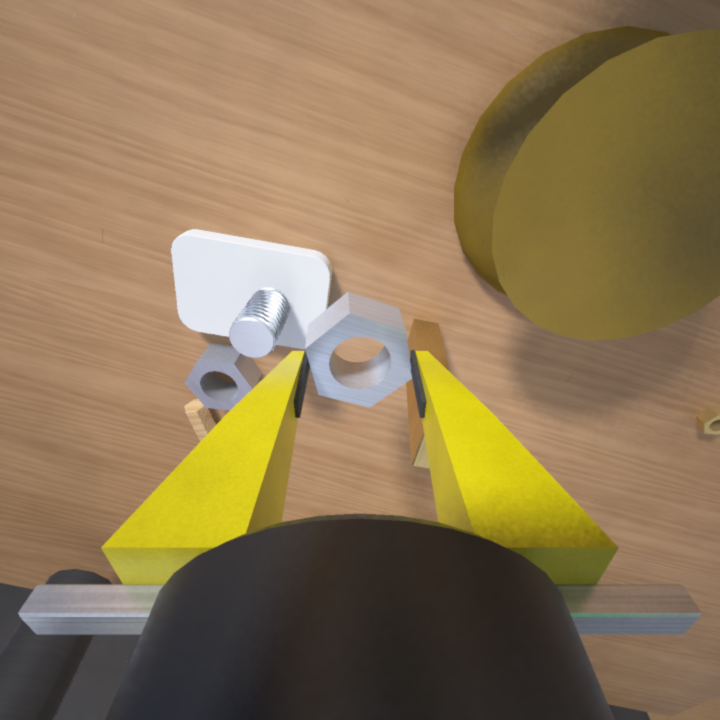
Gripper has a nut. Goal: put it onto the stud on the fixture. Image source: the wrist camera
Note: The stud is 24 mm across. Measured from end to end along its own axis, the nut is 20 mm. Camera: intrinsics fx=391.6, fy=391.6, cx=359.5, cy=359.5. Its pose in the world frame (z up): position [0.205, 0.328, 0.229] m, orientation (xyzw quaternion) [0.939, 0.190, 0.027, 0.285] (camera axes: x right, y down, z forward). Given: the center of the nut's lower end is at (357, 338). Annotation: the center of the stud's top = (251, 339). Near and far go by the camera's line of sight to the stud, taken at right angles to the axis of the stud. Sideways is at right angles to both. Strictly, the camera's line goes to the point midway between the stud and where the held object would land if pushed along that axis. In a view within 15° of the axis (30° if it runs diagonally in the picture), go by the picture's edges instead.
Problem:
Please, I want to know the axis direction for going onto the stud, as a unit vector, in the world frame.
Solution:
[0.00, 0.00, -1.00]

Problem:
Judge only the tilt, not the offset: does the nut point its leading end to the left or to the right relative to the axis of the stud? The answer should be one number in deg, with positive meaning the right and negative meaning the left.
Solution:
-6

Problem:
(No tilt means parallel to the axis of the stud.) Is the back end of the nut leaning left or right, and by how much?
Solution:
Right, 6°

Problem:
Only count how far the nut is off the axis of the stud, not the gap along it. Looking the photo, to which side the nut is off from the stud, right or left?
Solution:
Right

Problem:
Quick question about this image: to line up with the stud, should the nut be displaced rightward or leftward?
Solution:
It should be displaced leftward.

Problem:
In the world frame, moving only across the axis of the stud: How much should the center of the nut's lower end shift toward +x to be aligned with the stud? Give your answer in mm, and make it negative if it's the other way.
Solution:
-45.5

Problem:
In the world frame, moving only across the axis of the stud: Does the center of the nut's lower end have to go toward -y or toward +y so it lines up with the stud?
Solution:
-y

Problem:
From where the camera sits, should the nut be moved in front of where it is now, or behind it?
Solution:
behind

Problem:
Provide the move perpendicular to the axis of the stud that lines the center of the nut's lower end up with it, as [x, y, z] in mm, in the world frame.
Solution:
[-45.5, -32.4, 0.0]

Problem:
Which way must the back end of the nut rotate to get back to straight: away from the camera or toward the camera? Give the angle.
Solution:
Away from the camera, 3°

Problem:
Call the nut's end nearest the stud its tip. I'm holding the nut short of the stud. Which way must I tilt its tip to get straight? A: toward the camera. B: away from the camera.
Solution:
A
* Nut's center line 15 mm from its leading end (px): (359, 356)
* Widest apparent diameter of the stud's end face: 45 px
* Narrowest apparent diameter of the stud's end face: 36 px
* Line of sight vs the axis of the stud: 35 degrees
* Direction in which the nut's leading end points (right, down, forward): [-0.05, -0.53, 0.85]
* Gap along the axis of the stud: 18.9 mm
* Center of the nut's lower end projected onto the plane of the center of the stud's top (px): (360, 318)
